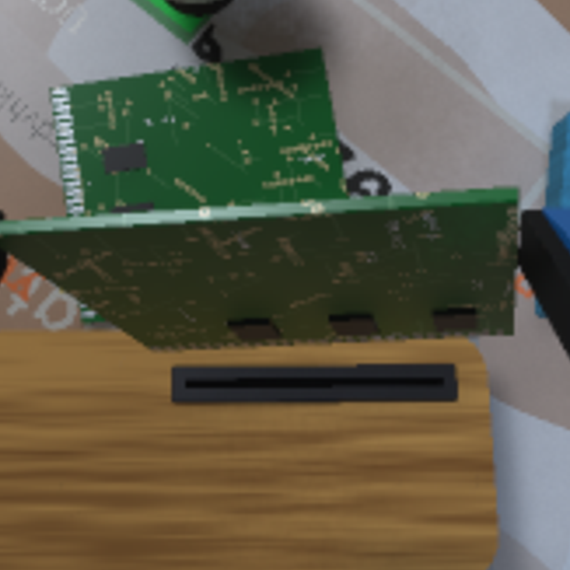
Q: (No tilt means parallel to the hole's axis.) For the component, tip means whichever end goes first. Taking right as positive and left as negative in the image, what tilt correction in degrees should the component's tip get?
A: -12°

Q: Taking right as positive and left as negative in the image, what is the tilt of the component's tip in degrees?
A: 12°

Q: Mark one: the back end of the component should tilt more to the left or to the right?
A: right

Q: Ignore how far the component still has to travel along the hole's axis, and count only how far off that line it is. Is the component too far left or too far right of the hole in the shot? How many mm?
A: Left, 2 mm

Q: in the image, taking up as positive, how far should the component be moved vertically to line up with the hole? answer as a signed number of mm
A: +6 mm

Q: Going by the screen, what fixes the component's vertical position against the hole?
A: Bring it higher
